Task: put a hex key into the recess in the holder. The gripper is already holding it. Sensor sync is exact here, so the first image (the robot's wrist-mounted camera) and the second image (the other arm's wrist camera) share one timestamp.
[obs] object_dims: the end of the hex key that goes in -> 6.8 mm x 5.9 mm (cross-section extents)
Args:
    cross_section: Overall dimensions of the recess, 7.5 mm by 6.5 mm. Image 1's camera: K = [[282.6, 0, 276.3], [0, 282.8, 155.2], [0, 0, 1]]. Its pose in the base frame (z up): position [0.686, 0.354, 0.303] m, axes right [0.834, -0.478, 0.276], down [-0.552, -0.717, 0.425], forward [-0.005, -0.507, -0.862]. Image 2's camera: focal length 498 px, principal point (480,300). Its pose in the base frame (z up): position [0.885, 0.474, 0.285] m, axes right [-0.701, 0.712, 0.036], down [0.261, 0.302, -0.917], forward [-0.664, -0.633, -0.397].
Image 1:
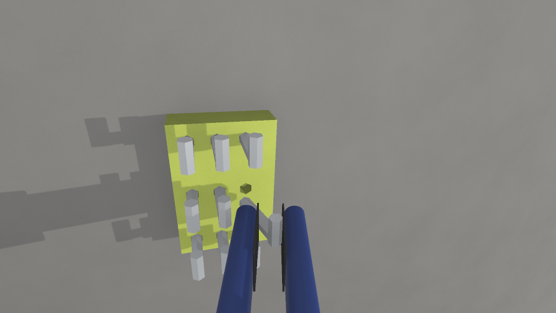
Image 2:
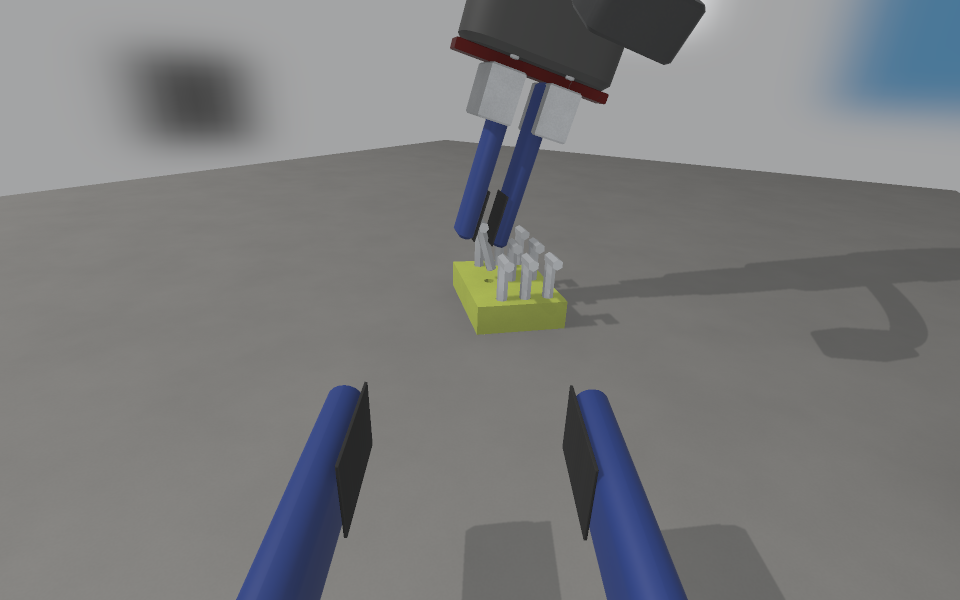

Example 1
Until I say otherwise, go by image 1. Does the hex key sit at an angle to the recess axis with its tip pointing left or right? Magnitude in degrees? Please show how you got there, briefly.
Tip at (244,201)
30 mm back along its center line: (272,233)
If it were straight, that would be at (255,238)
The difference has a component of 17.6 px right
At about 2.15 px/mm, that's 17.6 / 2.15 = 8.2 mm
Its tail end leans asin(8.2 / 30) = 16° that way, so its tip points left
=> left, 16°

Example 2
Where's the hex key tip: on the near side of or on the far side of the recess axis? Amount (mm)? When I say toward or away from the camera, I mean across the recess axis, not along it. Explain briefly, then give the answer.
Image 1: tip at (244,201), recess at (245,188)
Image 2: tip at (491,269), recess at (489,280)
Let g be the gap along the axis, d the offset away from image 1's camera, and s the offset to the right in image 1
s ≈ -3.1 mm
In image 1 it looks 6.4 mm out along the axis: 0.55 g + 0.83 d + 0.01 s = 6.4
In image 2 it looks 7.7 mm out along the axis: 0.93 g + 0.31 d - 0.18 s = 7.7
Solving: g = 6.5 mm, d = 3.4 mm
=> far side, 3.4 mm

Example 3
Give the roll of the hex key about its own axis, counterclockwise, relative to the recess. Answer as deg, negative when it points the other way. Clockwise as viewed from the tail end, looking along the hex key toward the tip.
1

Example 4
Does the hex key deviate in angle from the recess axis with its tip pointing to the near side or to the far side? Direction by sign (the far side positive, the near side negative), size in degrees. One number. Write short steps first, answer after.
Tip at (244,201)
30 mm back along its center line: (272,233)
If it were straight, that would be at (255,238)
The difference has a component of 3.8 px to the far side
At about 1.6 px/mm, that's 3.8 / 1.6 = 2.4 mm
Its tail end leans asin(2.4 / 30) = 5° that way, so its tip points to the near side
=> -5

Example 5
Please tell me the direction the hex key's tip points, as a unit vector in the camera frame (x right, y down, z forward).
[-0.54, -0.39, 0.75]

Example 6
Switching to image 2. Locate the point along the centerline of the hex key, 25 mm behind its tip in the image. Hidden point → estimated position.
(482,234)

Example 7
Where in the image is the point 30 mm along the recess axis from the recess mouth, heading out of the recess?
(491,236)

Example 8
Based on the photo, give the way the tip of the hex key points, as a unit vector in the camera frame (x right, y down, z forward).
[0.24, 0.87, 0.44]

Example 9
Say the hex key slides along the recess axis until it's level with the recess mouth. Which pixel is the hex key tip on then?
(490,278)

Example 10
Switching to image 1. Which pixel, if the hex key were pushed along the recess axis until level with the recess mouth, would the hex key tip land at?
(242,195)

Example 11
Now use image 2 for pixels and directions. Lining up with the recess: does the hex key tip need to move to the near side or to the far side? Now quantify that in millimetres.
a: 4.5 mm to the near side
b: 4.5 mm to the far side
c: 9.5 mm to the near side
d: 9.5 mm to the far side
a

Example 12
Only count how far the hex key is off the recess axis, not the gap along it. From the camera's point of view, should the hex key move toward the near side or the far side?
Toward the near side.
